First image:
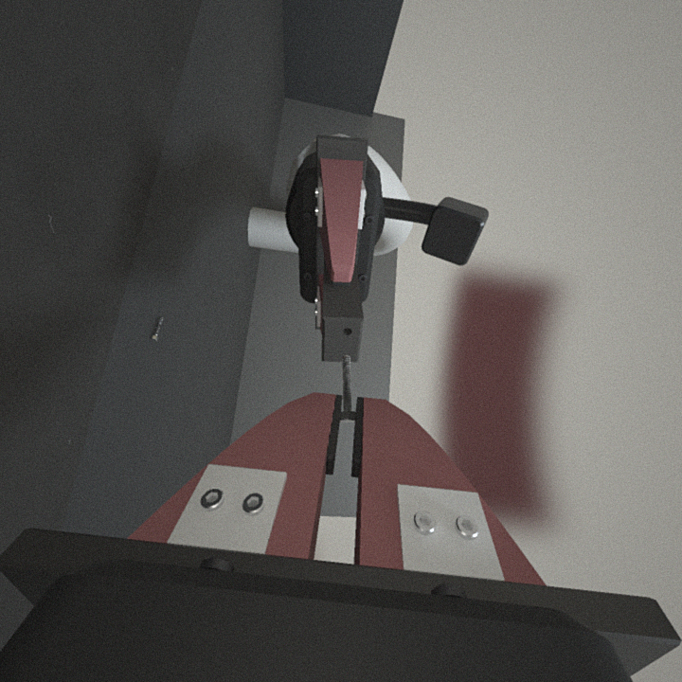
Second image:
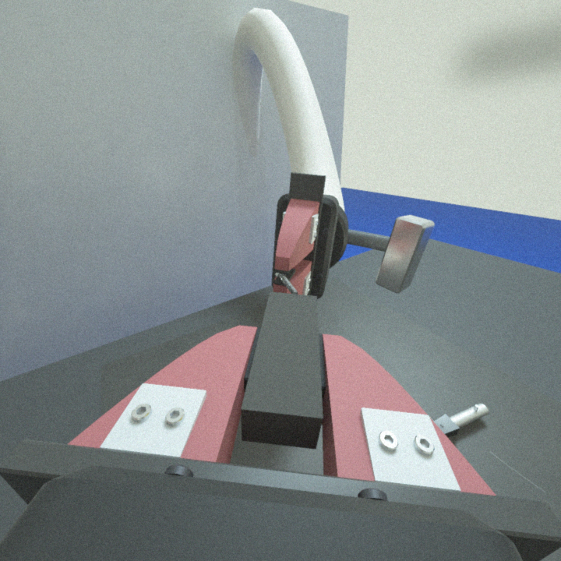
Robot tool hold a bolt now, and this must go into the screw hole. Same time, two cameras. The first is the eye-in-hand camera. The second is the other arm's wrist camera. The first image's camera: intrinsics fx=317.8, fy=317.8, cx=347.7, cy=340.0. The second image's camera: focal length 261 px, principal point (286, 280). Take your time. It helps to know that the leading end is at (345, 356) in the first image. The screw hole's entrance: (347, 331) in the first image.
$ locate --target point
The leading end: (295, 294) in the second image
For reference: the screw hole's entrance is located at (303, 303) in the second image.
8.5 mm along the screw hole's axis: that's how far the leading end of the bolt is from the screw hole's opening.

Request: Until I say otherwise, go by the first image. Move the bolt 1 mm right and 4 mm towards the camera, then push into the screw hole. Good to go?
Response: Not yet. Swing the bolt's rear end 27 degrees towards the camera, pivoting on its leading end. Then make that move, and push it straight in.
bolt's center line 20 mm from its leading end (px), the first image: (347, 416)
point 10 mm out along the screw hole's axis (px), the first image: (348, 350)
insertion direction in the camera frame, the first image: [-0.05, -0.65, 0.76]
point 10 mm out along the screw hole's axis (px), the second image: (304, 292)
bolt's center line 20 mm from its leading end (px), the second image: (280, 274)
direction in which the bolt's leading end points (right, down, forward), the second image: [0.39, 0.49, -0.78]
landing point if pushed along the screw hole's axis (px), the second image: (294, 303)
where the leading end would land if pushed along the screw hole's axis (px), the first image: (345, 340)

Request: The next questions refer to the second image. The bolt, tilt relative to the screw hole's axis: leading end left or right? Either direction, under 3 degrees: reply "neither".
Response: right

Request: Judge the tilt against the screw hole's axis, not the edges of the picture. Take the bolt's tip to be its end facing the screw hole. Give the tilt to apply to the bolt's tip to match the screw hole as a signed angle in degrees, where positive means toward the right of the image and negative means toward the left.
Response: -27°

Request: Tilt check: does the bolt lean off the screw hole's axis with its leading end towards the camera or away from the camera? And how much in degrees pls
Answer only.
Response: away, 3 degrees

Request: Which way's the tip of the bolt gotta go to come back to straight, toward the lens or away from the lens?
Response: Toward
